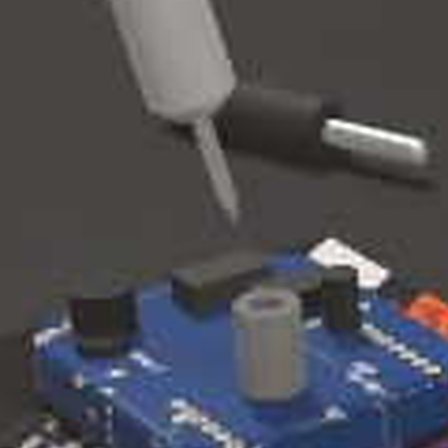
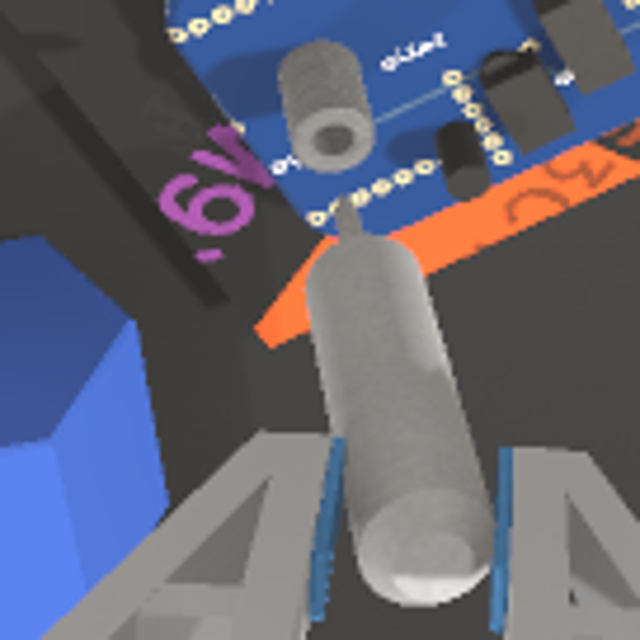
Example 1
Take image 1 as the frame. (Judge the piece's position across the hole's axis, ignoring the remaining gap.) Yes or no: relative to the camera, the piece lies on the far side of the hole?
No

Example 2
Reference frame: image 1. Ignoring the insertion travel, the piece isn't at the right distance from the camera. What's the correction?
Move it farther from the camera.

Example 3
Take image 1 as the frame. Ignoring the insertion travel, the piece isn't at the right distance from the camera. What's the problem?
It's too close to the camera.

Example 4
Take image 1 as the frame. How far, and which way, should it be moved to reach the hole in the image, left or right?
2.5 mm right

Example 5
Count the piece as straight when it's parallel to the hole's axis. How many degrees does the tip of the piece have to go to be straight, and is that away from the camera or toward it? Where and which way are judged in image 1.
1.7°, toward the camera

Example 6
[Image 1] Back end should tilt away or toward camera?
away

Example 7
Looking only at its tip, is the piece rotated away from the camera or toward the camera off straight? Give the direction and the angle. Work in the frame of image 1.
Away from the camera, 1.7°

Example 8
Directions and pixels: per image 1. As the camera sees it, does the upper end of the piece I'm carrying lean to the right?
No

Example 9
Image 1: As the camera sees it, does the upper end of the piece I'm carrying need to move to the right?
Yes
